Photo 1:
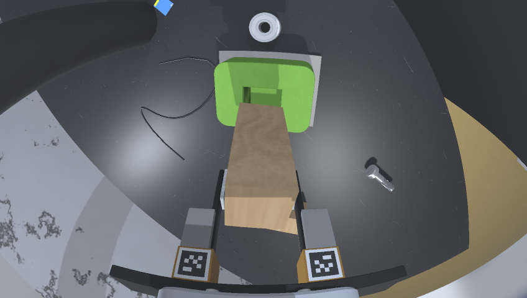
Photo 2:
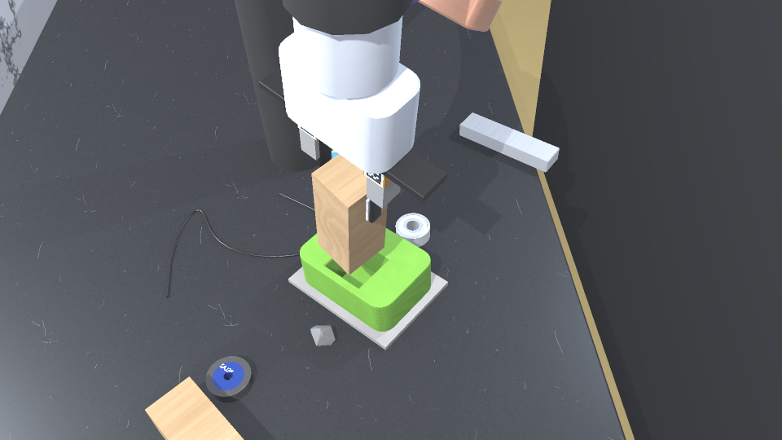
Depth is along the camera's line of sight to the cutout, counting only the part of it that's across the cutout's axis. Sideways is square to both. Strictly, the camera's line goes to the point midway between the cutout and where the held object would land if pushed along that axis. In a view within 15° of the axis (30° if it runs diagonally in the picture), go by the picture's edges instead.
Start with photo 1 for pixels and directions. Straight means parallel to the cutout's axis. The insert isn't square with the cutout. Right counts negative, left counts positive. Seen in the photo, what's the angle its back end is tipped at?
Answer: -12°
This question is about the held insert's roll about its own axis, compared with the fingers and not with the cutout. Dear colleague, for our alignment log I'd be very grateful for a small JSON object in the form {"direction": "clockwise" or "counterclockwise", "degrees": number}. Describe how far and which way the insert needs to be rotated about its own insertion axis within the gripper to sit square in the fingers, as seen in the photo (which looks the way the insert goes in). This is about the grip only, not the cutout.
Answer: {"direction": "counterclockwise", "degrees": 7}
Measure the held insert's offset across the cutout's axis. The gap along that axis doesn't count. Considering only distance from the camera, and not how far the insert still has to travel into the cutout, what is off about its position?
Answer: It is too far from the camera
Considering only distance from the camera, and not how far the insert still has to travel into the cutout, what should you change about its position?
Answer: Move it closer to the camera
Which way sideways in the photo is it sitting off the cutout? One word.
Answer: right
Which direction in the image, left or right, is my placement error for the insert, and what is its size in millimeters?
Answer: Right, 4 mm
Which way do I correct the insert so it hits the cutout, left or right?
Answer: left
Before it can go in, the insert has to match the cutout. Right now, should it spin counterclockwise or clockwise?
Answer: counterclockwise
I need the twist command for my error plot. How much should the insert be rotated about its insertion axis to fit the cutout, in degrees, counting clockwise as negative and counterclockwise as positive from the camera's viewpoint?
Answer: 7°
